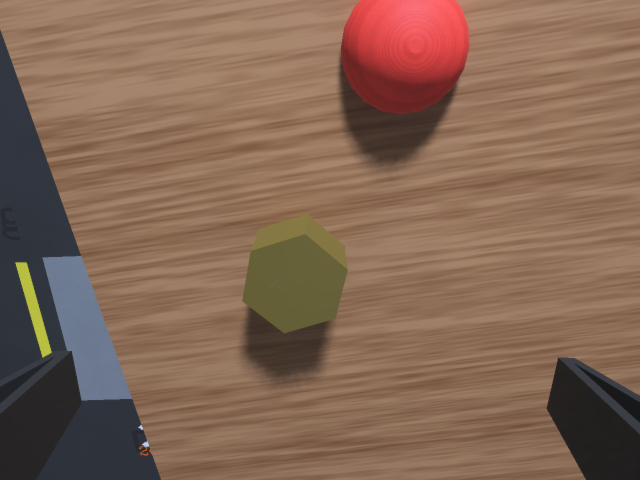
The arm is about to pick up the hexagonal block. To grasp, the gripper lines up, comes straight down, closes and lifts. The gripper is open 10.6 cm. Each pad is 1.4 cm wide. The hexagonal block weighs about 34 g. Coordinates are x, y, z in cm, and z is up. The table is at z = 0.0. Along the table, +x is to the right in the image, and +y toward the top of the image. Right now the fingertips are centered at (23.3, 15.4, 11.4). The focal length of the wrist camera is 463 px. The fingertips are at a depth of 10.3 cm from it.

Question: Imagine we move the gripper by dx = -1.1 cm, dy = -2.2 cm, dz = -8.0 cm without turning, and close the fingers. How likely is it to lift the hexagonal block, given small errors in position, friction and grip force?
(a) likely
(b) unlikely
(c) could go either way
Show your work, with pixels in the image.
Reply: Open fingertips: (156, 299) and (420, 302)
Their height above the table: 3.4 cm
Way in: clear.
Between the pads: nothing. They close 0.7 cm short of it.
Answer: b
